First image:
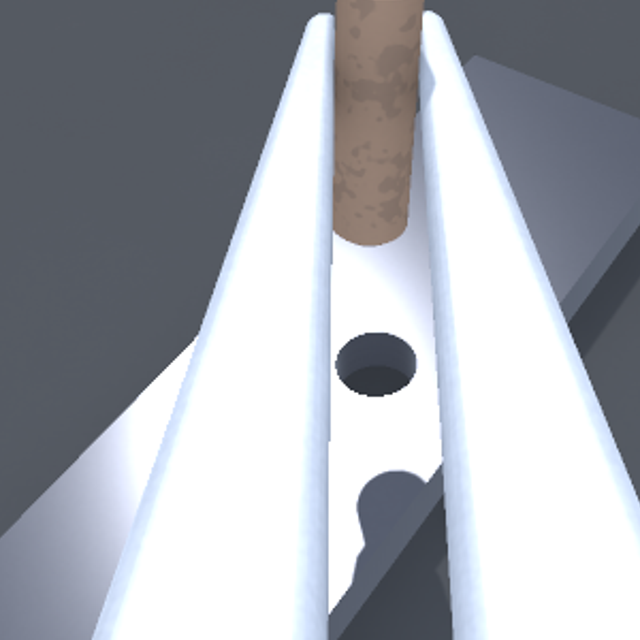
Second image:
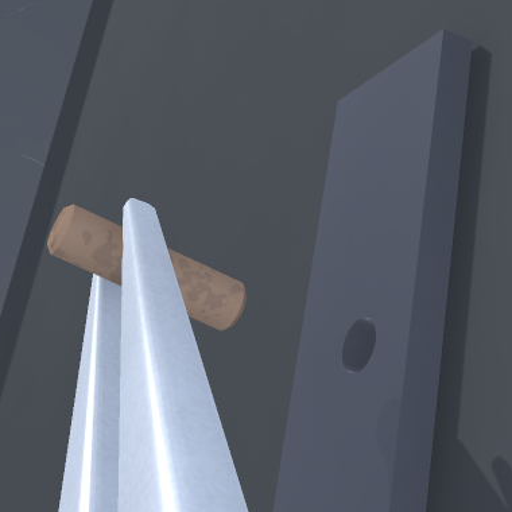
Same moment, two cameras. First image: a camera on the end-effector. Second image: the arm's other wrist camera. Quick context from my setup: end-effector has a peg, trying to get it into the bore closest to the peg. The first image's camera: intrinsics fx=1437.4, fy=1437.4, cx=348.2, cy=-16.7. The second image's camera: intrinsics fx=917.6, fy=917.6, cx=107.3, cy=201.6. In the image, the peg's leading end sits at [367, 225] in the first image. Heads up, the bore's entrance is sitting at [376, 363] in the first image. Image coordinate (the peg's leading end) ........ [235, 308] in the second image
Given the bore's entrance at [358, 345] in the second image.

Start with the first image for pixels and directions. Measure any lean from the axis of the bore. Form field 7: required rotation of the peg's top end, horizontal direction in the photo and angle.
Left, 3.8°

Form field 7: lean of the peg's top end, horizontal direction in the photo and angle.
Right, 3.8°

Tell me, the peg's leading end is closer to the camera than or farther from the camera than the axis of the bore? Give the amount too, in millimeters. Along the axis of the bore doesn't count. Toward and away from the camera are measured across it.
Closer, 0.7 mm

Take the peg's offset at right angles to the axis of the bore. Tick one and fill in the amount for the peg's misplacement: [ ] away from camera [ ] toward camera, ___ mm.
Toward camera, 0.7 mm

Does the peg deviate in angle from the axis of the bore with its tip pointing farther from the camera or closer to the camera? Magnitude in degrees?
Closer, 4.2°

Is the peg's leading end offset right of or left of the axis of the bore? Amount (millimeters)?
Left, 0.5 mm
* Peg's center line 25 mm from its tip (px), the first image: [378, 39]
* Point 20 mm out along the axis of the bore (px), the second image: [257, 311]
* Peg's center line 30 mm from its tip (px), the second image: [75, 235]
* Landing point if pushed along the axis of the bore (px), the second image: [357, 349]
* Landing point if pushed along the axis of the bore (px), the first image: [372, 368]
